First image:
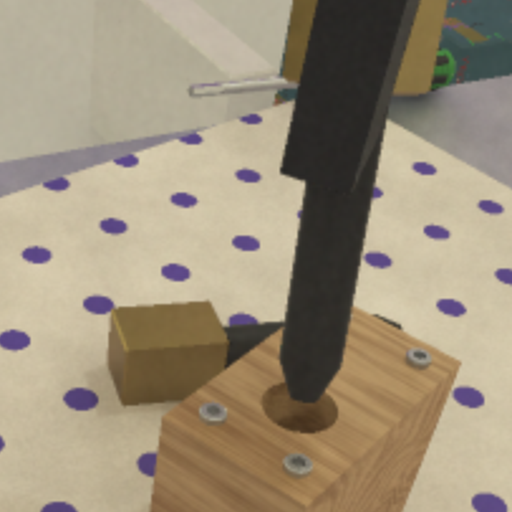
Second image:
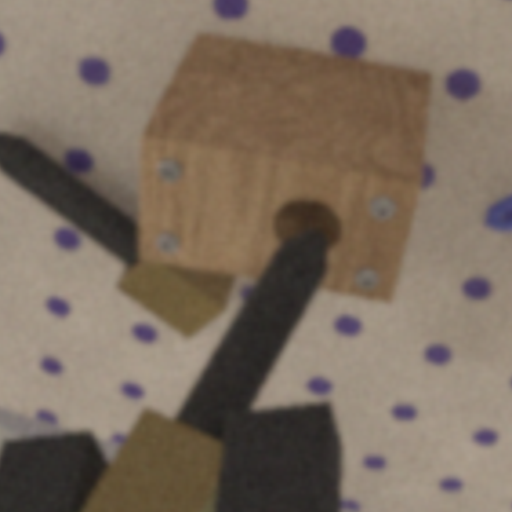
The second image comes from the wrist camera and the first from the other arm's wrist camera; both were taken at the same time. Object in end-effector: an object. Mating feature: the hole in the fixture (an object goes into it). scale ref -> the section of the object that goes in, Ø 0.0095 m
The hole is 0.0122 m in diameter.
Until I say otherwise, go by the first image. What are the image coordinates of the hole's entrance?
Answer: [299, 406]
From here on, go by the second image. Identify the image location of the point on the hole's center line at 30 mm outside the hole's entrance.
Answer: [278, 351]
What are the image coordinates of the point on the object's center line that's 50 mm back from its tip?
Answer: [170, 488]
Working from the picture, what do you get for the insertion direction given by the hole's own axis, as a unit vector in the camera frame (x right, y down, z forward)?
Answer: [0.07, -0.75, 0.66]
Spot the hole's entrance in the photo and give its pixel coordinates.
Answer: [307, 227]
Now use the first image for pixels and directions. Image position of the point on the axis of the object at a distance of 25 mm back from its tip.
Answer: [332, 227]
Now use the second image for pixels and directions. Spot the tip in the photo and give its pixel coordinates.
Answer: [316, 237]
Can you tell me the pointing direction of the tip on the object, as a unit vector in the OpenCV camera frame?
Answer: [0.37, -0.80, 0.47]
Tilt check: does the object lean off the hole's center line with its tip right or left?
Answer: right
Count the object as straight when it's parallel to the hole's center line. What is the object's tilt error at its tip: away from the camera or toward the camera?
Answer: The tip is off by 14° toward the camera.
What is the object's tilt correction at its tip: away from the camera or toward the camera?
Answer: The tip needs 14° away from the camera.
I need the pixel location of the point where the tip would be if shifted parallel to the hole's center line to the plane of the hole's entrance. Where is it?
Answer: [319, 223]
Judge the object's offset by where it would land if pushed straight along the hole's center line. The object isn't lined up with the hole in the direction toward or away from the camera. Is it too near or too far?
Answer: Too near
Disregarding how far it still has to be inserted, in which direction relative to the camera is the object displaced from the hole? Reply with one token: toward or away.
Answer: toward
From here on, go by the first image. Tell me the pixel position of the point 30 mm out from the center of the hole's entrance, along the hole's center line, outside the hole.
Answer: [344, 234]
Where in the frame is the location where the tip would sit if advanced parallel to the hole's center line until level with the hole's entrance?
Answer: [299, 416]
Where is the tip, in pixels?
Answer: [304, 397]
